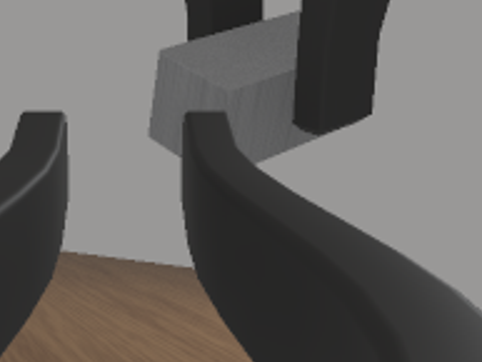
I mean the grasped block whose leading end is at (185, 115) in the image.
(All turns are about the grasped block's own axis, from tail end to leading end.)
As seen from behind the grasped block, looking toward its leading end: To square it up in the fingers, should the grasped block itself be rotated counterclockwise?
No
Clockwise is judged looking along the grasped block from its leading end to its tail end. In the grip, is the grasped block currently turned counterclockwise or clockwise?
Clockwise
